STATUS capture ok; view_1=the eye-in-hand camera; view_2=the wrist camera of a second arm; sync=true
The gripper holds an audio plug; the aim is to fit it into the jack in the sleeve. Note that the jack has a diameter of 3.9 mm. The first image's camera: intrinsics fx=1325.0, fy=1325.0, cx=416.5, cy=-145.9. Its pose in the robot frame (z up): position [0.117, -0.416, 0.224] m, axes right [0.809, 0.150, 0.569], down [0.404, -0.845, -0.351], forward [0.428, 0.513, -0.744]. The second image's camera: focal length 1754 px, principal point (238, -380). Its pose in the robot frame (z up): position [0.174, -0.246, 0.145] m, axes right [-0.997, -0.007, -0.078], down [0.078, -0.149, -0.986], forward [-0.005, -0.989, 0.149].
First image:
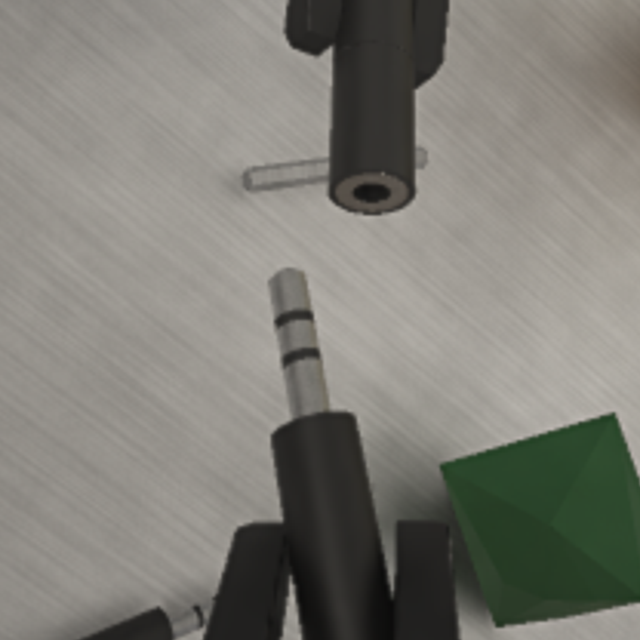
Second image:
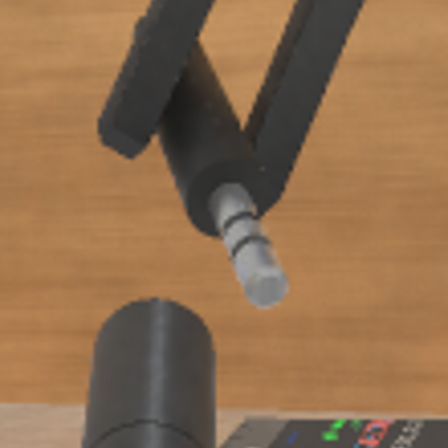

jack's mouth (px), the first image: (372, 192)
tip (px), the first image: (285, 273)
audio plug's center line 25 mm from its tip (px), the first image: (339, 569)
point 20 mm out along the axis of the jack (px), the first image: (369, 395)
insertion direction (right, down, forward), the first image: [-0.01, -0.71, 0.70]
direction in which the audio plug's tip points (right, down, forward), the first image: [-0.23, -0.73, 0.64]
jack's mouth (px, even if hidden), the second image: (154, 355)
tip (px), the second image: (268, 290)
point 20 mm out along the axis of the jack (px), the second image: (161, 223)
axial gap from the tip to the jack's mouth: 10 mm
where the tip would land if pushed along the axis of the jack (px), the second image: (272, 365)
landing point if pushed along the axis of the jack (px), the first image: (291, 173)

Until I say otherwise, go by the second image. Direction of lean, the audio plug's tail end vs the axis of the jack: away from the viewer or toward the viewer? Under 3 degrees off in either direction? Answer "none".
toward

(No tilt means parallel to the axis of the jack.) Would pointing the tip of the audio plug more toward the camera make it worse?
No

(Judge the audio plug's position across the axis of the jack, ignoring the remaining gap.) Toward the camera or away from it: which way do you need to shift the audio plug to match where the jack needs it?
Toward

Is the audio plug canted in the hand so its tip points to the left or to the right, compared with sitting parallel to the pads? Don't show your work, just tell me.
right

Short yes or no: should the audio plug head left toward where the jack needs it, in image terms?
Yes

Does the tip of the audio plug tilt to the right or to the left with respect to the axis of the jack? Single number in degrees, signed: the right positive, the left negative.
12

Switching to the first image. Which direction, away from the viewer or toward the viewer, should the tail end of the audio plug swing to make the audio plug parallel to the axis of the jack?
toward
